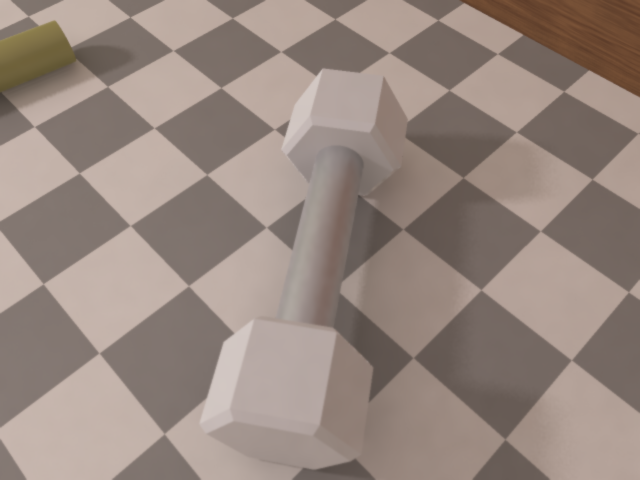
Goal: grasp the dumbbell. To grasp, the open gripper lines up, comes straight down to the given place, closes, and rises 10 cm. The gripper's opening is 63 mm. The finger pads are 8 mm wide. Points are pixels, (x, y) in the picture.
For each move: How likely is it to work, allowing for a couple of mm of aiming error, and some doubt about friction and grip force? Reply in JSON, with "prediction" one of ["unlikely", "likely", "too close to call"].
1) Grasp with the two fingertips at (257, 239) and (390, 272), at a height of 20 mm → {"prediction": "likely"}
